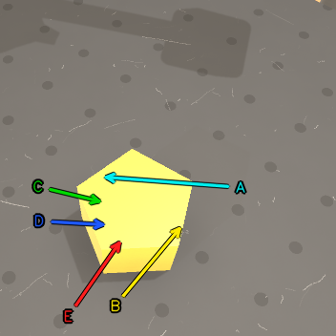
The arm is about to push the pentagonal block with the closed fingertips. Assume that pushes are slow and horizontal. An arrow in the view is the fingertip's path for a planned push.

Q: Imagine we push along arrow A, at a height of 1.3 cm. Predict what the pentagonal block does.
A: It slides, and turns counterclockwise by about 25° (seen from above).
